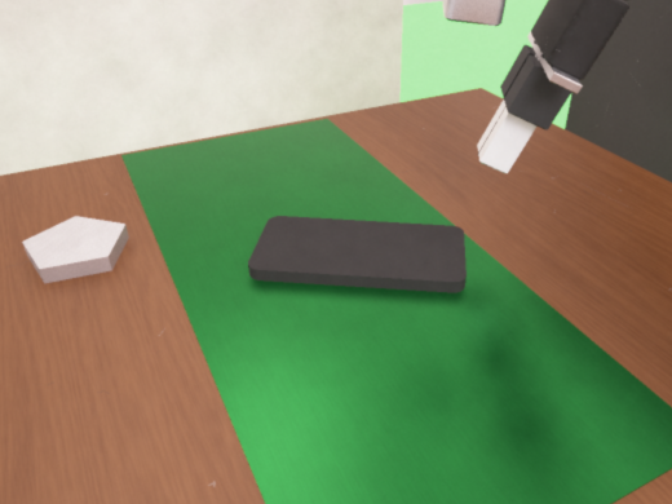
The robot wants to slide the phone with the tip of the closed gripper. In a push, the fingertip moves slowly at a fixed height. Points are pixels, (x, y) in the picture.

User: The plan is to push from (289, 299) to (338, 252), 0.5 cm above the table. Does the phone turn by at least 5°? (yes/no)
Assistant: yes
